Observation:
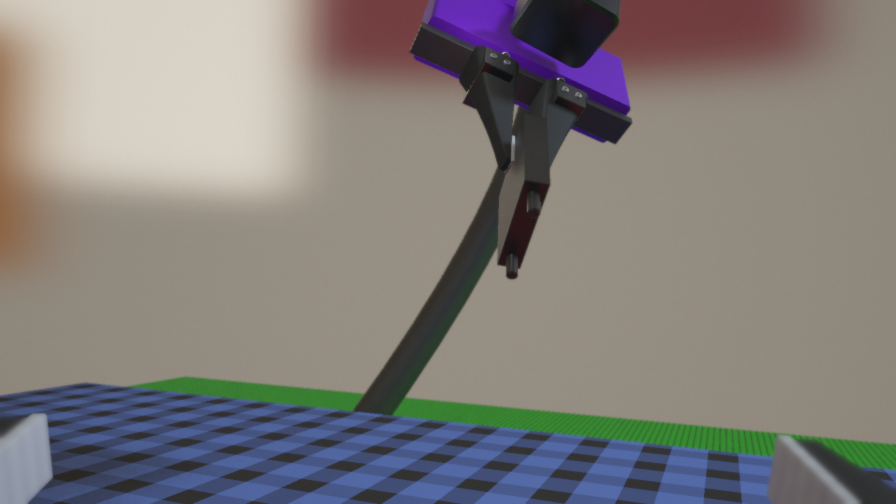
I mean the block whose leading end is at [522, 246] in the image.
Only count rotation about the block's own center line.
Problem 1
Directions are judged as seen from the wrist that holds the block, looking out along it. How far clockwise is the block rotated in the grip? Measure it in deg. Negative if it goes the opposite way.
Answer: 14
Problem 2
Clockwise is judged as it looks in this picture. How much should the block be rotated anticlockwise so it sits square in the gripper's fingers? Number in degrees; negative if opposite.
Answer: -14
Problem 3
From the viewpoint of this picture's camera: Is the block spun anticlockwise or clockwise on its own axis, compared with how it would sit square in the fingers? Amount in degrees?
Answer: anticlockwise, 14°
